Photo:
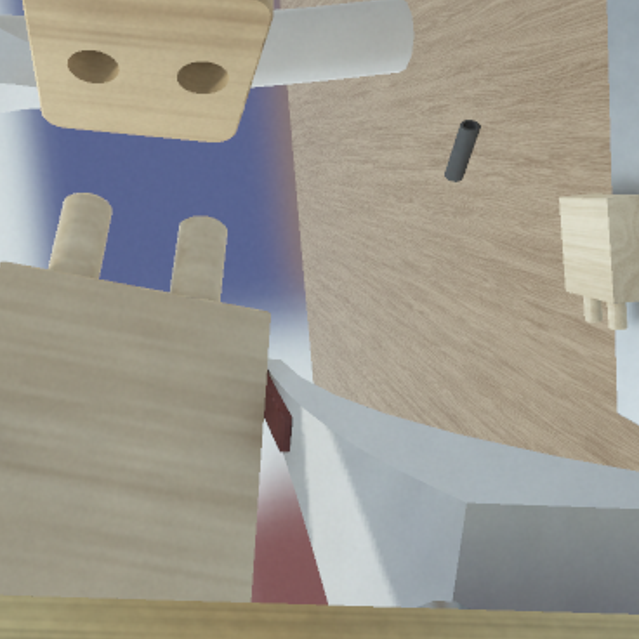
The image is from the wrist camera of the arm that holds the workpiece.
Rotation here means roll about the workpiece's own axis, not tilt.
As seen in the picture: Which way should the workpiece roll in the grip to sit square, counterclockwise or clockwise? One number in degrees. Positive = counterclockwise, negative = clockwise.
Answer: +5

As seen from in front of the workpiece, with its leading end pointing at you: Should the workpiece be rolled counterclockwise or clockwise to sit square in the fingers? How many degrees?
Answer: 5 deg clockwise

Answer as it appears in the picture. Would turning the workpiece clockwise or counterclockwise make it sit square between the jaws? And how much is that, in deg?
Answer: 5 deg counterclockwise
